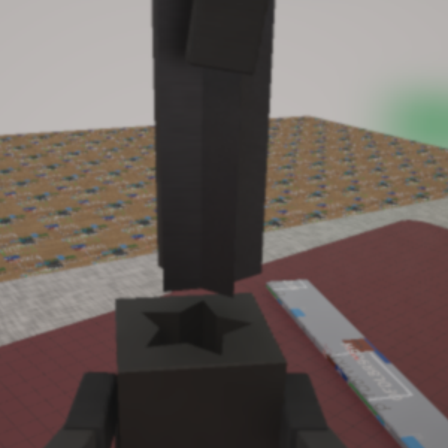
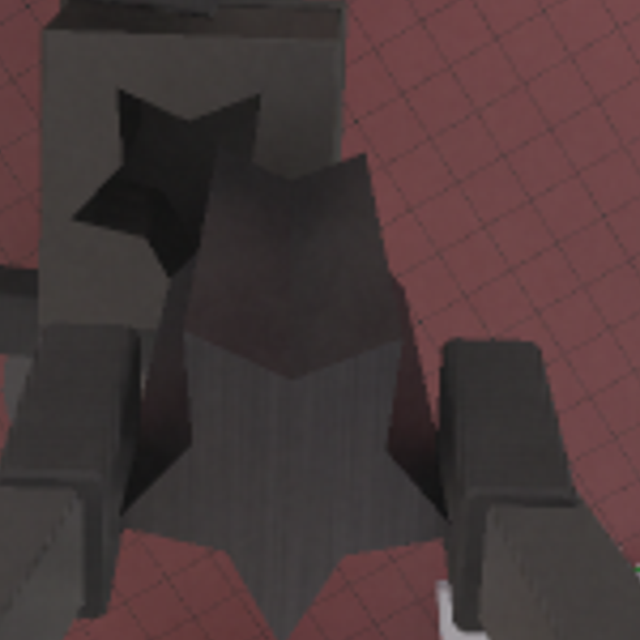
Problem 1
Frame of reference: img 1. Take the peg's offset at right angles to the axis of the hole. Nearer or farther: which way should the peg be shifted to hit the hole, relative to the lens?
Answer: Nearer

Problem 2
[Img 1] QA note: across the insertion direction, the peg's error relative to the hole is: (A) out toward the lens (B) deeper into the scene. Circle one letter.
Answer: B

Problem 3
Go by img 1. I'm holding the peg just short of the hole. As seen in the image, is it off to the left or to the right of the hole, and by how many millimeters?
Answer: To the right, 3.0 mm

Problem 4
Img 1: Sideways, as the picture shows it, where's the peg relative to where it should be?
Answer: Too far right
